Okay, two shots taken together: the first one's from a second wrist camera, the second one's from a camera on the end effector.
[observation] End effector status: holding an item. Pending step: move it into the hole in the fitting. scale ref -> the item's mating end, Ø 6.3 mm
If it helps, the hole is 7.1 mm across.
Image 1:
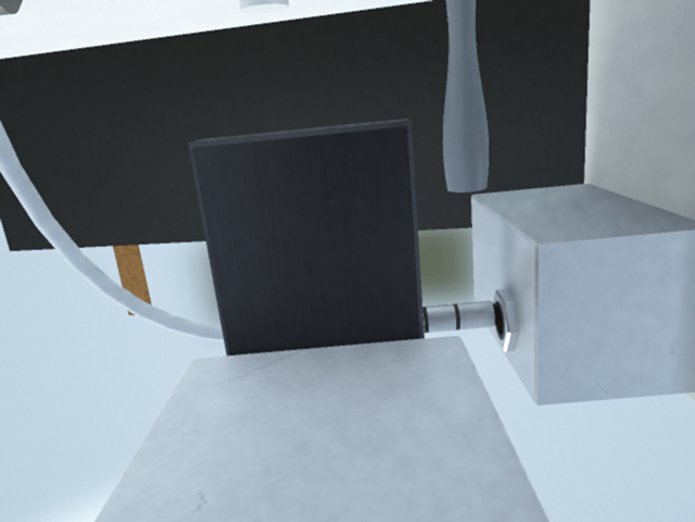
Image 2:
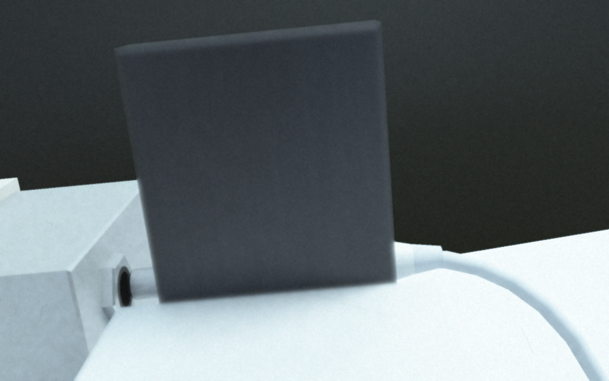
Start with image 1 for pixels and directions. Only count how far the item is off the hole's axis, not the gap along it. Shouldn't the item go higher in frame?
No
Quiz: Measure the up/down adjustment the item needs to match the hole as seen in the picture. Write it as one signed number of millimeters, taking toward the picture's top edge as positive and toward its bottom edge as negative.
-2 mm
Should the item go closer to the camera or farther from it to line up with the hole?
Closer
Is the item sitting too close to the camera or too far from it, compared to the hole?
Too far
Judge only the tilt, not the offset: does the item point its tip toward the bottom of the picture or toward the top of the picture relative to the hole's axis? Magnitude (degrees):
0°
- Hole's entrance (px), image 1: [499, 320]
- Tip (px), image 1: [495, 313]
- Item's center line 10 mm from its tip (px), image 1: [453, 317]
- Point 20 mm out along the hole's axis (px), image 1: [414, 328]
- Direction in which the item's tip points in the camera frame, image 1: [1.00, -0.09, -0.03]
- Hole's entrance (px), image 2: [125, 289]
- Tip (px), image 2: [130, 284]
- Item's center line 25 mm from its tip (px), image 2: [251, 273]
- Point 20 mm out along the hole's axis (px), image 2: [224, 280]
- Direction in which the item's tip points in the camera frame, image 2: [-1.00, 0.09, 0.03]
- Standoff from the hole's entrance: 0 mm
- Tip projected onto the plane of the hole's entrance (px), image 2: [129, 284]
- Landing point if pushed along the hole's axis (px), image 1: [495, 313]
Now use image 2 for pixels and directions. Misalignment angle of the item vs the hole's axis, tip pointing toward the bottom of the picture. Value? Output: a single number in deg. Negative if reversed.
0
